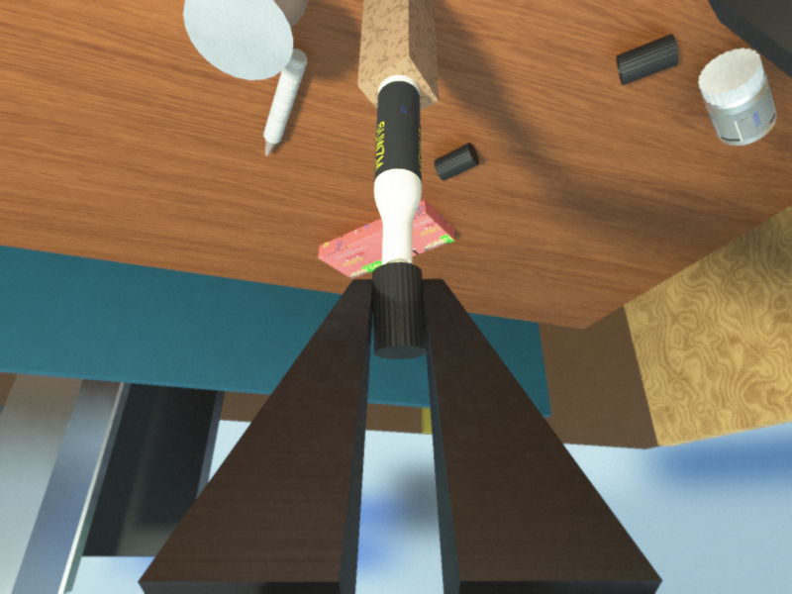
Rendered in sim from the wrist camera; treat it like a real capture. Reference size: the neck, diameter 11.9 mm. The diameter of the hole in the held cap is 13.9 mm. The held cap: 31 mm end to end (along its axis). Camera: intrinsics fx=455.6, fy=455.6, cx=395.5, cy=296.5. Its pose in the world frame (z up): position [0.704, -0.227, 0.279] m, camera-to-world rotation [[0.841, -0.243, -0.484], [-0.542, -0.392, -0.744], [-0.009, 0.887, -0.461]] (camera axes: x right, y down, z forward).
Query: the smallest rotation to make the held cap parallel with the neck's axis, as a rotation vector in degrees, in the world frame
[-6, 1, 0]

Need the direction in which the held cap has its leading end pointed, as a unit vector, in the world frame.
[0.01, 0.11, -0.99]

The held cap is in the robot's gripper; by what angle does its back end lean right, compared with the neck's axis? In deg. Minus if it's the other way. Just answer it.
3

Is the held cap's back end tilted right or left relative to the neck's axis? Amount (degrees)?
right, 3°

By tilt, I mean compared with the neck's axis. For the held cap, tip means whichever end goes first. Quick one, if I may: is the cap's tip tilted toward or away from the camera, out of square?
Toward

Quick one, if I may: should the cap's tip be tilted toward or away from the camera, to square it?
Away

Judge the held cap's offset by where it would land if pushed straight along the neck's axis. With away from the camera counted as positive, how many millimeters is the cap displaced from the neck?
-3 mm

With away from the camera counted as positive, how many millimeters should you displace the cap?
3 mm

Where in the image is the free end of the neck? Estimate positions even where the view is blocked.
(397, 266)

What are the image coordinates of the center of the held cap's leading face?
(397, 273)

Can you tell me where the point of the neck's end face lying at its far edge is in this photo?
(397, 273)

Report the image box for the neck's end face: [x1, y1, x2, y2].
[382, 258, 412, 273]

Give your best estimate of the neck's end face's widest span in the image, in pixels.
30 px

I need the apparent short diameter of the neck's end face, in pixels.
16 px

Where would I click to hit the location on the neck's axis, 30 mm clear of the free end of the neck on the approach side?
(396, 336)

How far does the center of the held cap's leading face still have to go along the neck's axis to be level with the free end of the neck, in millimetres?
5 mm

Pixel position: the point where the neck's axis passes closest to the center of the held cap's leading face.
(397, 277)

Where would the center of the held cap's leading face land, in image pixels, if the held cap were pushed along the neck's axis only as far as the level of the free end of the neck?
(397, 261)
